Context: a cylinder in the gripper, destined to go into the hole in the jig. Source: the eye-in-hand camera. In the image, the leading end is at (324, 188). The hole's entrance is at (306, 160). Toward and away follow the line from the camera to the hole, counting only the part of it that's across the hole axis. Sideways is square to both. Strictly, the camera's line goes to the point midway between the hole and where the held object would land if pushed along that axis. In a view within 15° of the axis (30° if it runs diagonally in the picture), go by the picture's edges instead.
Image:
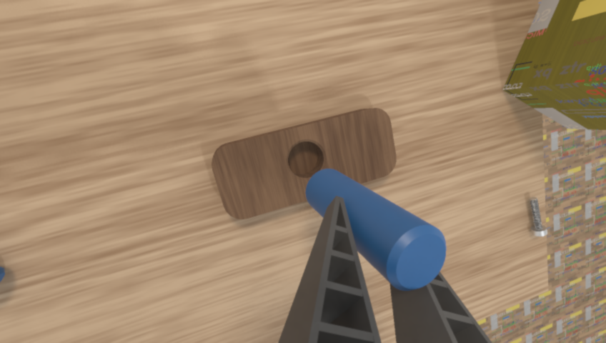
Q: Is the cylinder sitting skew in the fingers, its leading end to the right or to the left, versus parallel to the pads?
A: left
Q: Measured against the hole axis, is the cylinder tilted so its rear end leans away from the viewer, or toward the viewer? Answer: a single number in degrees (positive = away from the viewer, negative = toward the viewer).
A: 8
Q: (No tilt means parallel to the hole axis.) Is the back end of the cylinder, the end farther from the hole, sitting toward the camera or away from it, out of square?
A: Away from it
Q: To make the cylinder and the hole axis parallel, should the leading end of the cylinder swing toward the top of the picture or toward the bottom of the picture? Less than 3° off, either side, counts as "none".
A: none
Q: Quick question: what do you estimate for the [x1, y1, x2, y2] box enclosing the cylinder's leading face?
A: [307, 171, 340, 205]
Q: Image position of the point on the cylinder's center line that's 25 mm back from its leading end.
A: (348, 206)
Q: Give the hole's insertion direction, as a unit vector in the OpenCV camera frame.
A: [-0.25, -0.17, 0.95]
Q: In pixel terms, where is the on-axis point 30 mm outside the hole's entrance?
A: (320, 167)
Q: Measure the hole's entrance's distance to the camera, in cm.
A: 19.6 cm
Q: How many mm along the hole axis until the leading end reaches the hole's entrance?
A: 44.6 mm
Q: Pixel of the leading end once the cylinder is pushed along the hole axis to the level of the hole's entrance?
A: (303, 173)
